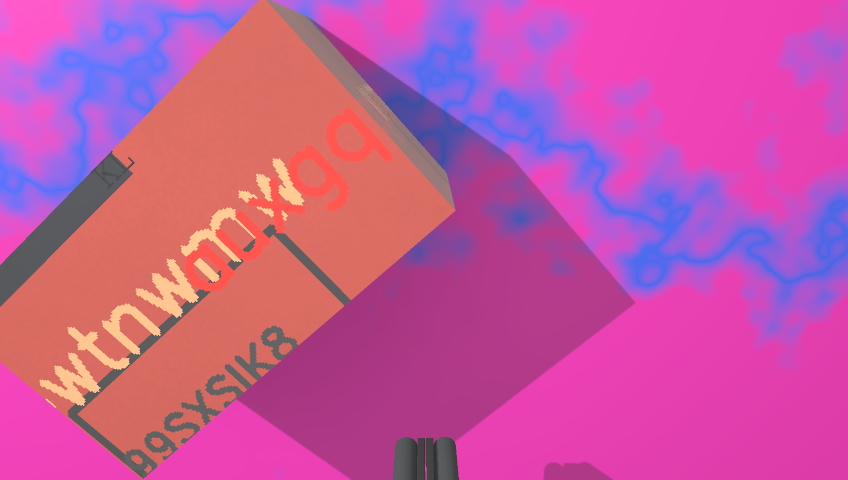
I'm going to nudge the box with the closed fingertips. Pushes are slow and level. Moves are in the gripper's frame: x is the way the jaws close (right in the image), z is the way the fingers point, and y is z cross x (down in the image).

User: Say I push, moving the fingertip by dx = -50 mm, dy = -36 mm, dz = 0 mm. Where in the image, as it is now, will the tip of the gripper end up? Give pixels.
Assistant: (141, 304)

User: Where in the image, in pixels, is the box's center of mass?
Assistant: (229, 236)

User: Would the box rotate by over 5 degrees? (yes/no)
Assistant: yes

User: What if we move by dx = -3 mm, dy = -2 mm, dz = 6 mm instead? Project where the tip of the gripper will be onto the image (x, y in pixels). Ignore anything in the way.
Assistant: (411, 446)

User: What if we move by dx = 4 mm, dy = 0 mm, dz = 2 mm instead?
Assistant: (443, 467)

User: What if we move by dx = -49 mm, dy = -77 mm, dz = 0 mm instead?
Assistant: (111, 62)
